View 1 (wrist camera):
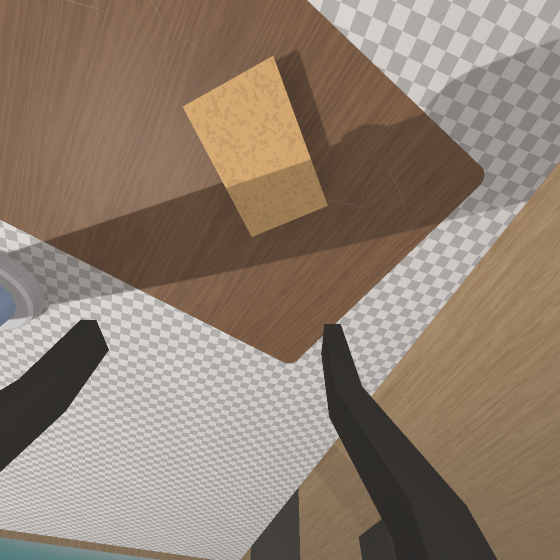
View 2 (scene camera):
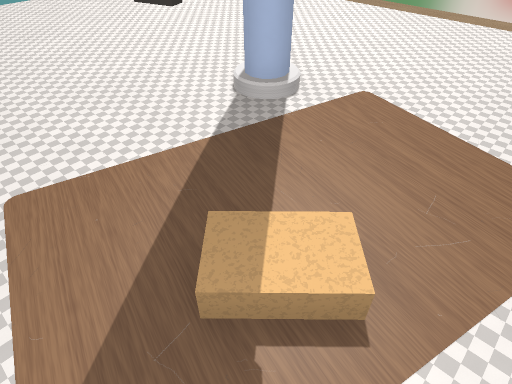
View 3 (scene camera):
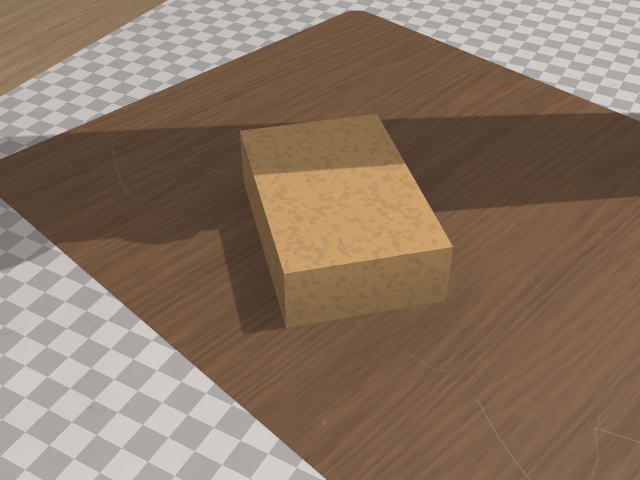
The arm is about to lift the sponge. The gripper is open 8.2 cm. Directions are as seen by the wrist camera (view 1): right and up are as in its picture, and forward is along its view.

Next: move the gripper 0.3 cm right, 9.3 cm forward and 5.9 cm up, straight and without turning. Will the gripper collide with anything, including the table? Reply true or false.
false
